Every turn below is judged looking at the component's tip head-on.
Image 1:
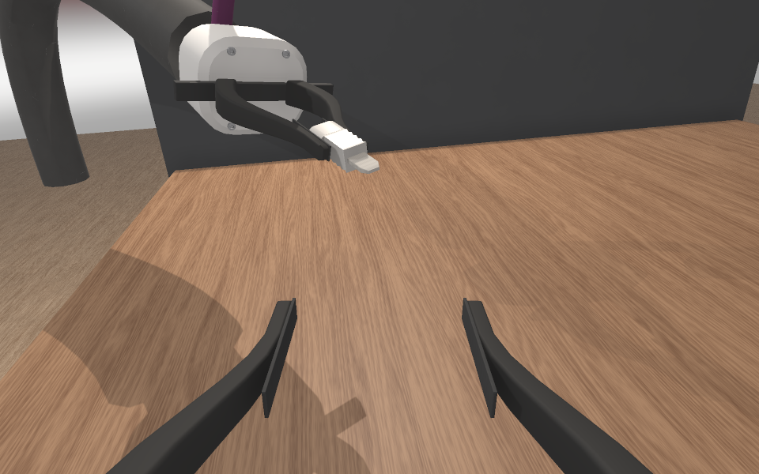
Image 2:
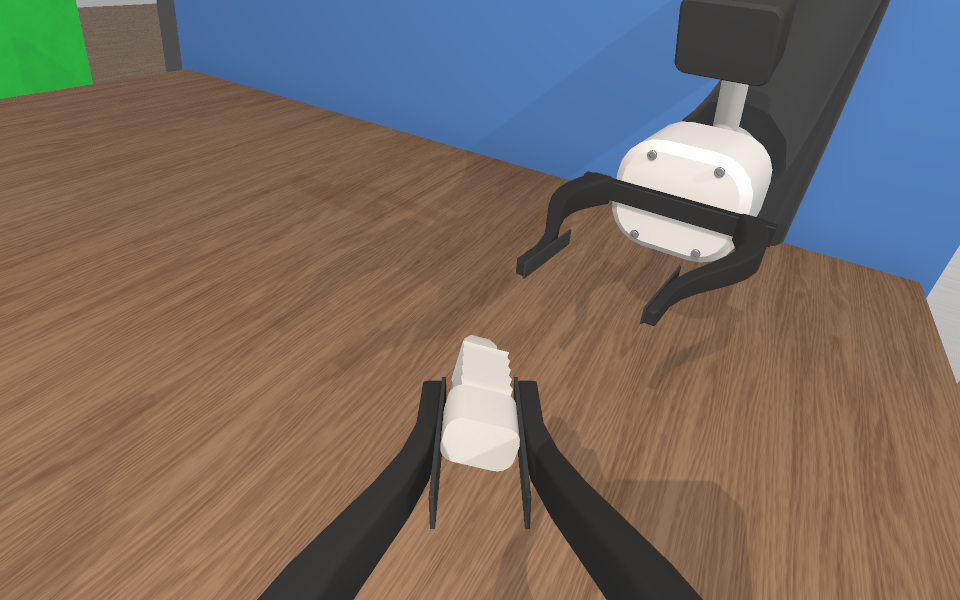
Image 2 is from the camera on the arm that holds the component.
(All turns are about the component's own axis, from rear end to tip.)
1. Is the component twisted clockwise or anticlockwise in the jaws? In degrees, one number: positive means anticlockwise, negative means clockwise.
16
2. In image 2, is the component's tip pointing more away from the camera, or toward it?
away
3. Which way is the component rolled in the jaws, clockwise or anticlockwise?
anticlockwise
